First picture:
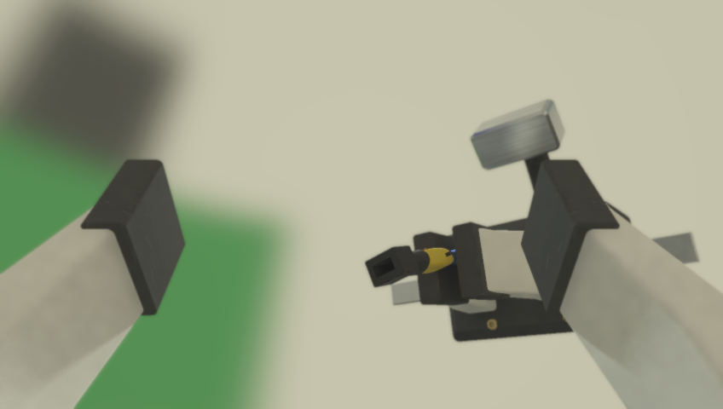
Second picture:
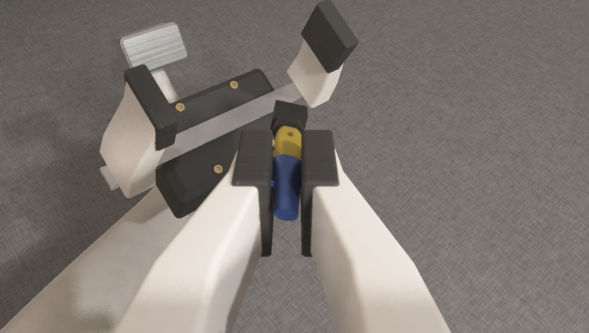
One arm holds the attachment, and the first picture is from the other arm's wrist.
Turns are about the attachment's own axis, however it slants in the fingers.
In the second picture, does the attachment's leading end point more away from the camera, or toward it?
Away
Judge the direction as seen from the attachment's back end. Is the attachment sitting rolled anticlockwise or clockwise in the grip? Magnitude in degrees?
13° clockwise
